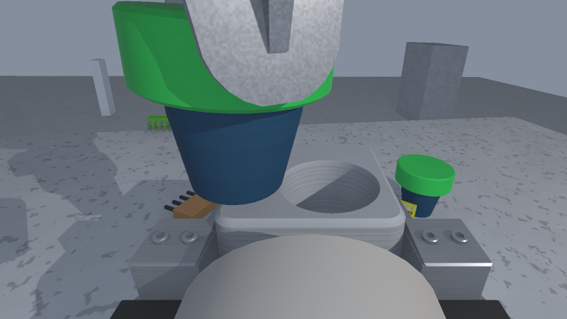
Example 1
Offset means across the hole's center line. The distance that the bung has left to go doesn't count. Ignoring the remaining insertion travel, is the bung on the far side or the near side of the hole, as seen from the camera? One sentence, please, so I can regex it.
It is on the near side.
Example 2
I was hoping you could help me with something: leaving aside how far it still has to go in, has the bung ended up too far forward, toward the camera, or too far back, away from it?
forward
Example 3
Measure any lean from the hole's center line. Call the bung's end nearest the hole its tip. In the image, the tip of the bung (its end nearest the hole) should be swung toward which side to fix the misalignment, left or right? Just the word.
right
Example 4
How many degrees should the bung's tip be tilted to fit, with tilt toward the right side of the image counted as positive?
5°
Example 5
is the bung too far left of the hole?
yes
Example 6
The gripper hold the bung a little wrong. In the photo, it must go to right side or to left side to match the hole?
Right side
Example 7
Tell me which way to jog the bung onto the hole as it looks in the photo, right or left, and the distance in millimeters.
Right, 27.8 millimeters
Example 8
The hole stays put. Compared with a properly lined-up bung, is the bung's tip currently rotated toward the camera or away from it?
The tip is rotated 4° away from the camera.
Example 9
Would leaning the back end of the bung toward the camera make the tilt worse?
Yes
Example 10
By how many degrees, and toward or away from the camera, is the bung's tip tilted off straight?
4 degrees, away from the camera.
